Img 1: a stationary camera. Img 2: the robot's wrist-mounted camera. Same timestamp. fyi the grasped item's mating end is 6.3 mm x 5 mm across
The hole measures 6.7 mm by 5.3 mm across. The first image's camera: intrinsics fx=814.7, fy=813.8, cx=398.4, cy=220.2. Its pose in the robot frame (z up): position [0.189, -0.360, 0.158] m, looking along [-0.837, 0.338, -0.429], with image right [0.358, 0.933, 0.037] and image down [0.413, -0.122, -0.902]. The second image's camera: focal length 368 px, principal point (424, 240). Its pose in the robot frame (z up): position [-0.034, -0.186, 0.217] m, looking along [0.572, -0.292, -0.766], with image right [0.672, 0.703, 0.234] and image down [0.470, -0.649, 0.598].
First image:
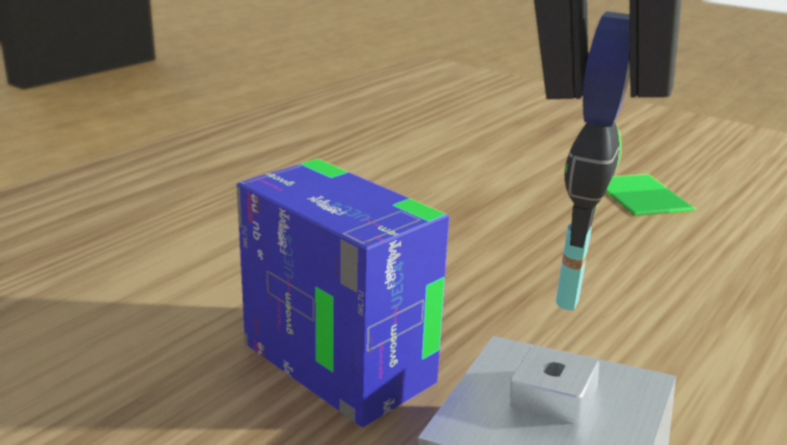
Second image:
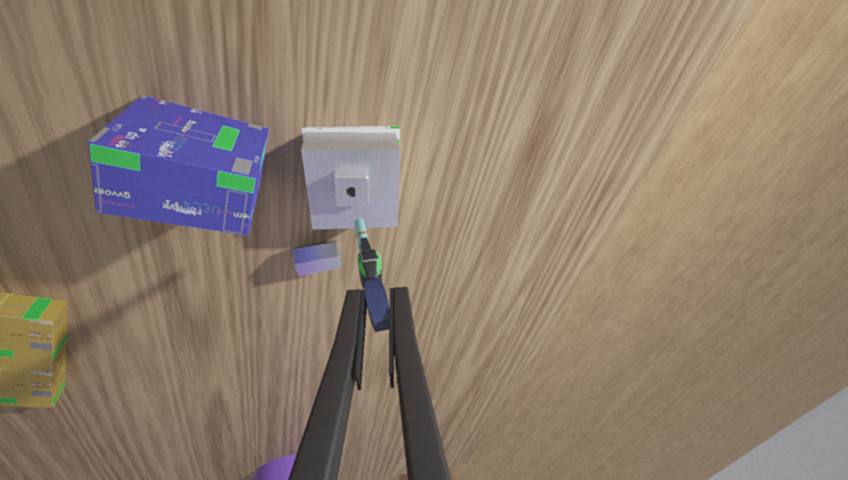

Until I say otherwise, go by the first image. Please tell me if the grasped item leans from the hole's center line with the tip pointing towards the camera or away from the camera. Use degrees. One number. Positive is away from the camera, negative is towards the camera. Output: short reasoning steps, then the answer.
Tip at (568, 303)
50 mm back along its center line: (603, 102)
If it were straight, that would be at (578, 99)
The difference has a component of 1.8 px towards the camera
At about 1.23 px/mm, that's 1.8 / 1.23 = 1.5 mm
Its rear end leans asin(1.5 / 50) = 2° that way, so its tip points away from the camera
Answer: 2

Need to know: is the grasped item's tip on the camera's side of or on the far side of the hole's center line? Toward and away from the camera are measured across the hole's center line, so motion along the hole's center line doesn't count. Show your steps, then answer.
The first image: tip at (568, 303), hole at (555, 369)
The second image: tip at (360, 223), hole at (351, 192)
Let g be the gap along the axis, d the offset away from the first image's camera, and s the offset to the right in the first image
s ≈ 2.5 mm
In the first image it looks 15.6 mm out along the axis: 0.83 g + 0.55 d = 15.6
In the second image it looks 15.8 mm out along the axis: 0.5 g - 0.82 d - 0.27 s = 15.8
Solving: g = 22.9 mm, d = -6.1 mm
Answer: Camera's side

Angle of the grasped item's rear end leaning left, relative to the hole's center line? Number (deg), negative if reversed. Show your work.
Tip at (568, 303)
50 mm back along its center line: (603, 102)
If it were straight, that would be at (578, 99)
The difference has a component of 24.4 px right
At about 4.82 px/mm, that's 24.4 / 4.82 = 5.1 mm
Its rear end leans asin(5.1 / 50) = 6° that way, so its tip points left
Answer: -6
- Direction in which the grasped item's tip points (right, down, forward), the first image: [-0.05, 0.90, 0.44]
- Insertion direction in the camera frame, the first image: [0.04, 0.92, 0.39]
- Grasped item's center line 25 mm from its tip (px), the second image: (366, 253)
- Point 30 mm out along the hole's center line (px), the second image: (351, 222)
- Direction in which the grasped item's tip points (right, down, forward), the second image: [-0.25, -0.60, 0.76]
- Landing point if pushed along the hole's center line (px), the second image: (359, 200)
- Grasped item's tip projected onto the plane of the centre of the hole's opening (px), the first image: (564, 384)
